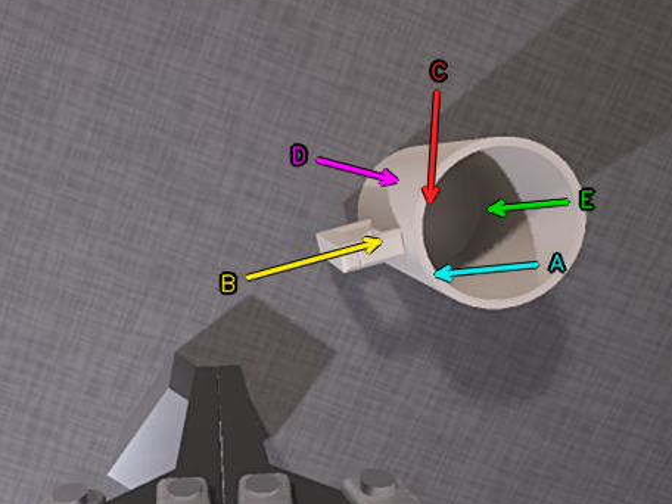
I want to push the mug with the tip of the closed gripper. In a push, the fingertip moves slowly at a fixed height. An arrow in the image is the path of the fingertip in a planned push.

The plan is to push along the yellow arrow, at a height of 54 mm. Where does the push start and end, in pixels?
From [247, 277] to [378, 241]

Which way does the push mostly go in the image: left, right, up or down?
right

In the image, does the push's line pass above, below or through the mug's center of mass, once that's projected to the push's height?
Through it

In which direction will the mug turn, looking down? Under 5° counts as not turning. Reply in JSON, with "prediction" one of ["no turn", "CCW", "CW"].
{"prediction": "no turn"}
